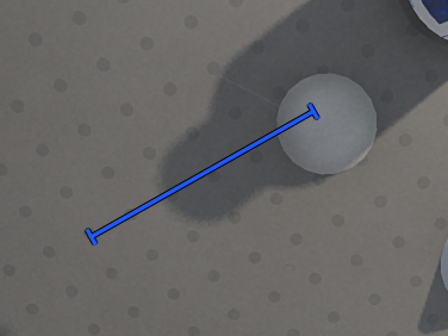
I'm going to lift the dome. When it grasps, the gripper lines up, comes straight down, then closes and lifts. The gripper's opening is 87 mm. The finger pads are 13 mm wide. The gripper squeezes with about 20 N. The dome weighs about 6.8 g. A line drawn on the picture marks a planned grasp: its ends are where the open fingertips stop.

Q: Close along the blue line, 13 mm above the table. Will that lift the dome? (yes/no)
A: no
